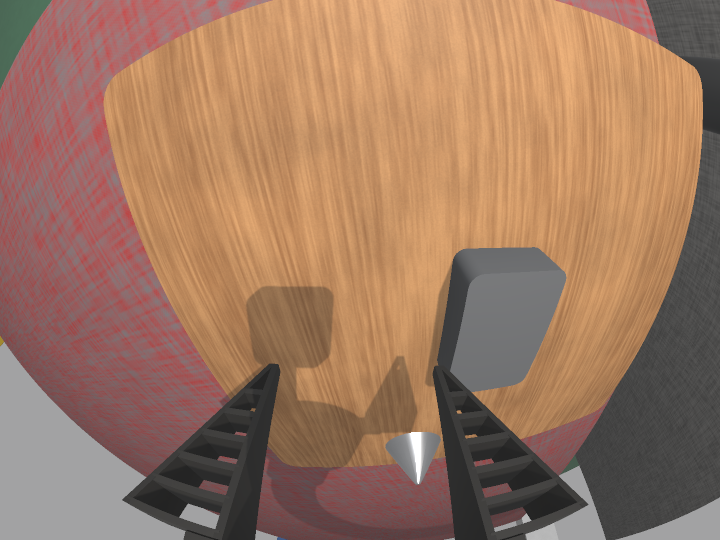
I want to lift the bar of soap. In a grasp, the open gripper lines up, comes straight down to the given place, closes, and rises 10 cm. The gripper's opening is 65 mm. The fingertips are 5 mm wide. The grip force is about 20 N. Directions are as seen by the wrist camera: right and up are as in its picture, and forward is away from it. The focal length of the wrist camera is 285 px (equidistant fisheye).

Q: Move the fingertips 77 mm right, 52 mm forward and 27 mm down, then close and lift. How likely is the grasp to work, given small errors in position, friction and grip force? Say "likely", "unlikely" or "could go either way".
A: unlikely

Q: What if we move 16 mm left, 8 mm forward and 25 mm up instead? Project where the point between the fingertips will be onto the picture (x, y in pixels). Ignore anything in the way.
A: (319, 309)

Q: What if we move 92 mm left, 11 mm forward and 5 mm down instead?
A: (181, 360)

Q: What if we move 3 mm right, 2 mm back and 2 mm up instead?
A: (363, 368)

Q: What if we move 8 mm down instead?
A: (356, 388)

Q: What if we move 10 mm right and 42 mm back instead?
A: (389, 422)

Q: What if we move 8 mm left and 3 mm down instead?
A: (338, 376)
